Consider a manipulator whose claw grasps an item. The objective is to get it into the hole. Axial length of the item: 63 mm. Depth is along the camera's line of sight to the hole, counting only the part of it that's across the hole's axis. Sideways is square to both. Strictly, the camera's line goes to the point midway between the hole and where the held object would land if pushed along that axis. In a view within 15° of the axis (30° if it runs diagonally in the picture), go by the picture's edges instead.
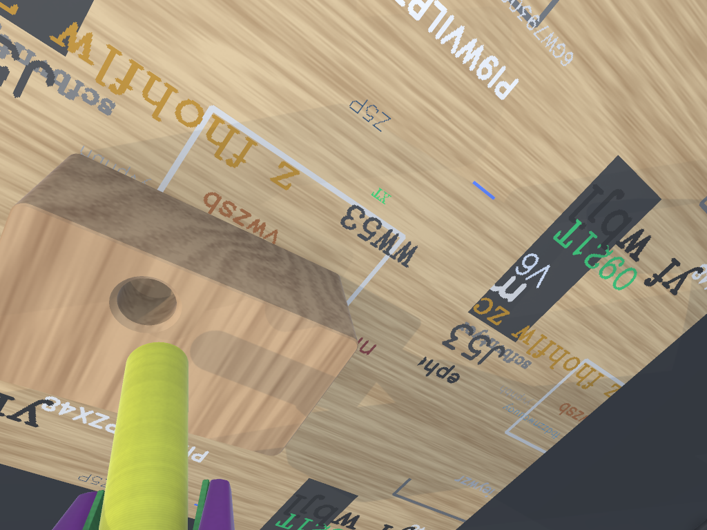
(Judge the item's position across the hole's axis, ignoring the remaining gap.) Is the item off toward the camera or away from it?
away

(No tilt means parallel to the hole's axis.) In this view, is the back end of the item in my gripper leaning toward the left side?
No

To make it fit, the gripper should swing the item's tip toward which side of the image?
Right

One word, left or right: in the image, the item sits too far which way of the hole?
right
